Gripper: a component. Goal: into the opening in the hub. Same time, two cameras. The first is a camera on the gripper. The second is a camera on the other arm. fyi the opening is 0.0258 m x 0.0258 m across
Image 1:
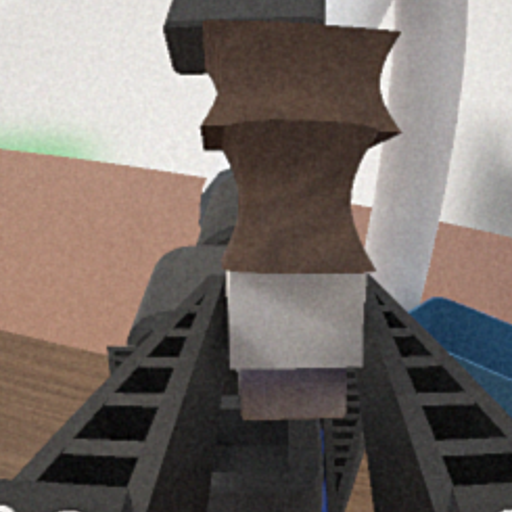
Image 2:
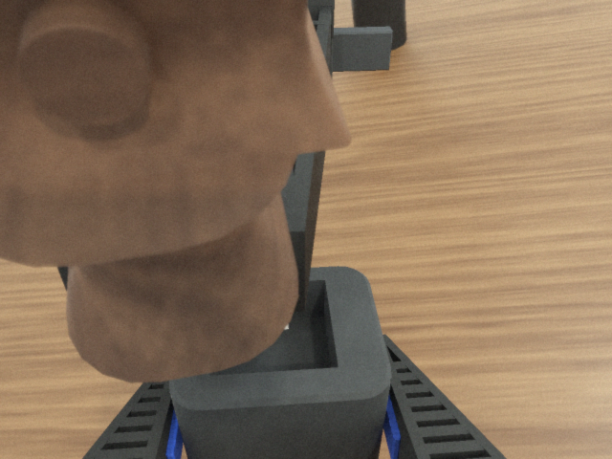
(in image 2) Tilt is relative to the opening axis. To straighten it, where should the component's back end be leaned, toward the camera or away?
It should be leaned away from the camera.
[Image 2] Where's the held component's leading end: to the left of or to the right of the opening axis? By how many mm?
13 mm left
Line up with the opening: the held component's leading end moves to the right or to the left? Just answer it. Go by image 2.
Right
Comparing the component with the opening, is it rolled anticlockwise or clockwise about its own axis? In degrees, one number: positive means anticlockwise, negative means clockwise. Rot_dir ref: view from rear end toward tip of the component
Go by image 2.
+7
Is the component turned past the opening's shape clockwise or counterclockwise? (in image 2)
counterclockwise
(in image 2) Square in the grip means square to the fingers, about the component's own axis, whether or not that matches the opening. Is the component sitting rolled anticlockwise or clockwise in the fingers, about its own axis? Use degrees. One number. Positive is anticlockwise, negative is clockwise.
+7
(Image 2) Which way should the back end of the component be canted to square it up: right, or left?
It should be canted right.
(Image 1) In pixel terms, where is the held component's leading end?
[288, 404]
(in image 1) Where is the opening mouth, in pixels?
[236, 438]
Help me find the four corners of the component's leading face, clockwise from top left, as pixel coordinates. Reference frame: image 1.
[240, 393], [325, 391], [342, 417], [244, 420]
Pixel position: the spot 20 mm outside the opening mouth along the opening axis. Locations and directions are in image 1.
[232, 370]
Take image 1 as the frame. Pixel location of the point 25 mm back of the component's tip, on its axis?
[289, 300]
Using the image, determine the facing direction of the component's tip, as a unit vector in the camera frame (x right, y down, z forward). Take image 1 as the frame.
[-0.01, 0.99, 0.14]
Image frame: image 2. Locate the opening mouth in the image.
[272, 323]
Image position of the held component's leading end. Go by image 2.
[209, 293]
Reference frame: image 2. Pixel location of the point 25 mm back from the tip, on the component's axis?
[187, 225]
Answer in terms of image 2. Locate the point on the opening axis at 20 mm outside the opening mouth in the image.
[268, 253]
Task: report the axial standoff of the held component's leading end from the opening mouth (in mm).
10
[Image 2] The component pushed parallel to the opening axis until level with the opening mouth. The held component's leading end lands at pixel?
[214, 327]
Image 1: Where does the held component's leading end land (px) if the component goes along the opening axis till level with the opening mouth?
[288, 438]
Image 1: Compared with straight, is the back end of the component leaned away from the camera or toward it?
Away from the camera
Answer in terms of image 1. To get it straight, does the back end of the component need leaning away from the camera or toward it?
Toward the camera
